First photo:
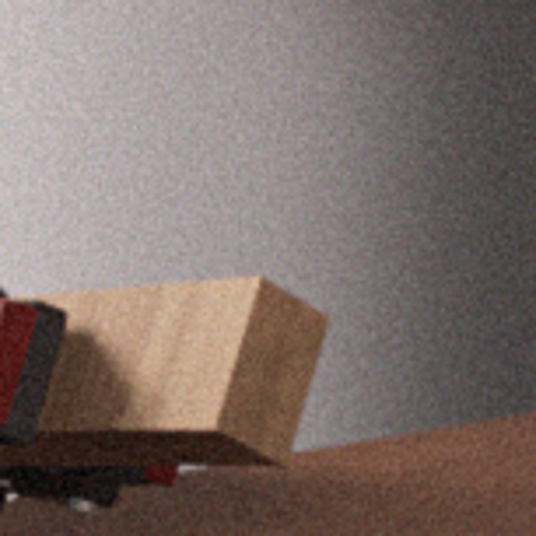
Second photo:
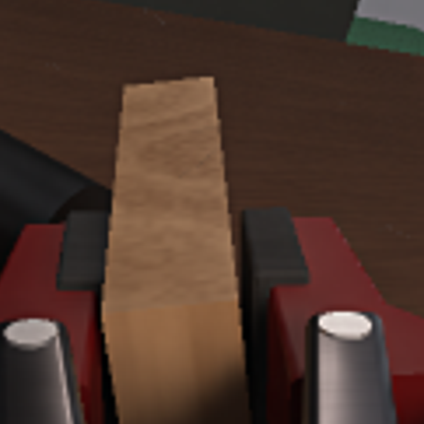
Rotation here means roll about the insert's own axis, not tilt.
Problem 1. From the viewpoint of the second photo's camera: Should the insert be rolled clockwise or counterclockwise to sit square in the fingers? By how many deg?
Clockwise, 6°
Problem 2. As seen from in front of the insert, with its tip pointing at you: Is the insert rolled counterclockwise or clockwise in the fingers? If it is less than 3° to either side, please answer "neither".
Clockwise
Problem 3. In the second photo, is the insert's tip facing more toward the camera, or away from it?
Away
